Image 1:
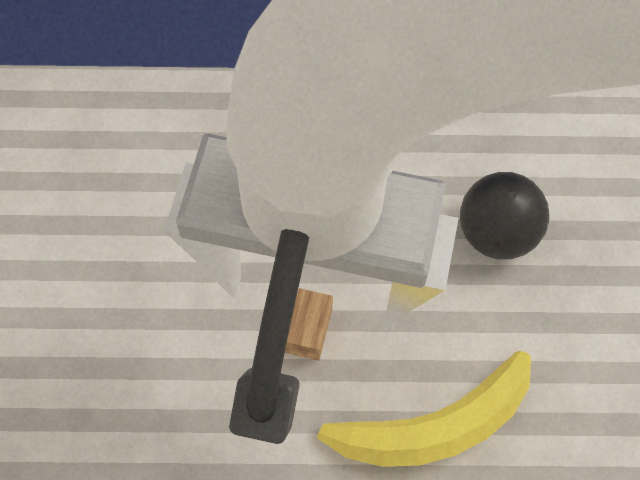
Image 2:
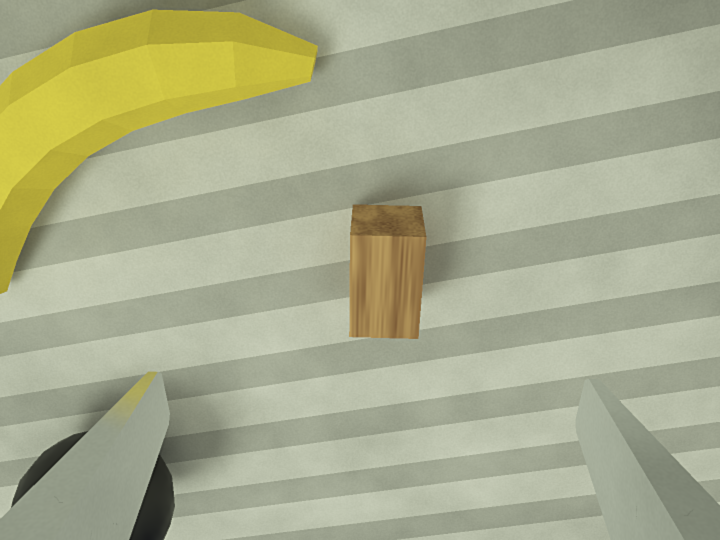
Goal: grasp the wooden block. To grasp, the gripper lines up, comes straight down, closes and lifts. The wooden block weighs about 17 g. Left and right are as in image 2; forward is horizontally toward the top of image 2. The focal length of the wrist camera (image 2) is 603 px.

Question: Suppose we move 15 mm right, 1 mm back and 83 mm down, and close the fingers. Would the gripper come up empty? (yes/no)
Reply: no

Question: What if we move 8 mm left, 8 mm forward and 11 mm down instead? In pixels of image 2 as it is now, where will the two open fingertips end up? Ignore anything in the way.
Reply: (139, 338) and (538, 344)
